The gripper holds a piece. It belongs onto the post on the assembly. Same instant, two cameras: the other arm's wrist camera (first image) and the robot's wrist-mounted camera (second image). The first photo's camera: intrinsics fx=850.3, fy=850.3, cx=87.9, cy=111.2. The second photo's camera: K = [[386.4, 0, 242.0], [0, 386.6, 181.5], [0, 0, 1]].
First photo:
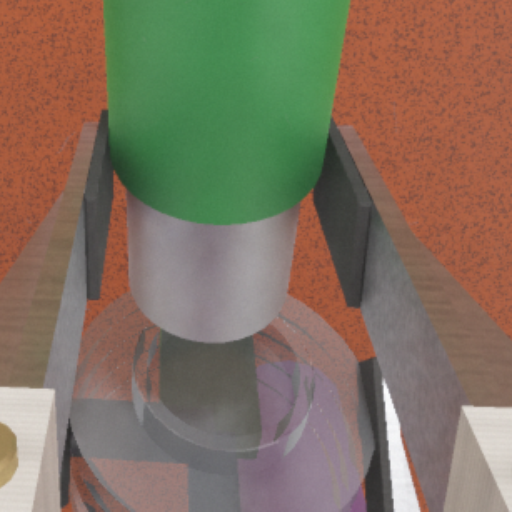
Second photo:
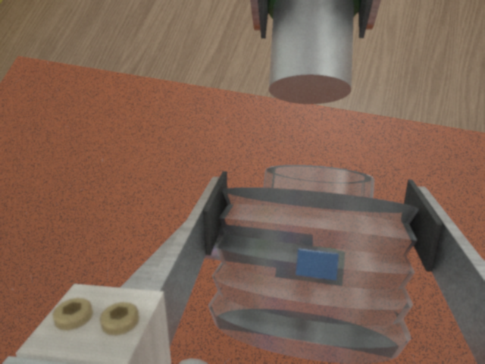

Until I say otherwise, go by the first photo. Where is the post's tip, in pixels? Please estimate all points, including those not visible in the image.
[207, 276]
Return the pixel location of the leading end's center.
[223, 366]
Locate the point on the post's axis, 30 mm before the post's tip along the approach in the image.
[201, 381]
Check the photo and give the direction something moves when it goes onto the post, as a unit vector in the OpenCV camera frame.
[-0.05, -0.78, -0.63]
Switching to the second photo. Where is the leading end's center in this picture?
[318, 175]
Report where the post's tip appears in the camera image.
[309, 90]
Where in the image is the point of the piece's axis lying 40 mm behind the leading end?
[305, 307]
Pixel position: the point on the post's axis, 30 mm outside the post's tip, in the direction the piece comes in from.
[305, 184]
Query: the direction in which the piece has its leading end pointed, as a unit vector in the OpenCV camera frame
[0.12, -0.99, 0.11]
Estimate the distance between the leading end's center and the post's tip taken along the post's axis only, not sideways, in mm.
26.6 mm
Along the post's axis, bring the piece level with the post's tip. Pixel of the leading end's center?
[321, 92]
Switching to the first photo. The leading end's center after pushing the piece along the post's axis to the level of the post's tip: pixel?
[231, 271]
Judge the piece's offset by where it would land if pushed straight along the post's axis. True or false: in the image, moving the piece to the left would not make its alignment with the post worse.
True
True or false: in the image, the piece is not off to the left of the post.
True
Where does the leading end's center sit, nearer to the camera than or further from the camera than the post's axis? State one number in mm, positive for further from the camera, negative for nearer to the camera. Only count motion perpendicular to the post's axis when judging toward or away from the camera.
1.6
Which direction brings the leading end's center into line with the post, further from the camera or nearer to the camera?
Nearer
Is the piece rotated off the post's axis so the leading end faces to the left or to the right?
Right
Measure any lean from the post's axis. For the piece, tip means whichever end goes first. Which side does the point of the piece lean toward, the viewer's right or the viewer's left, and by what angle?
The viewer's right, 3°
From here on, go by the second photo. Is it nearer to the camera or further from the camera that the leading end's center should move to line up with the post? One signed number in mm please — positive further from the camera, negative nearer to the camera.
-1.4
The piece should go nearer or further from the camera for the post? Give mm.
Nearer, 1.4 mm.
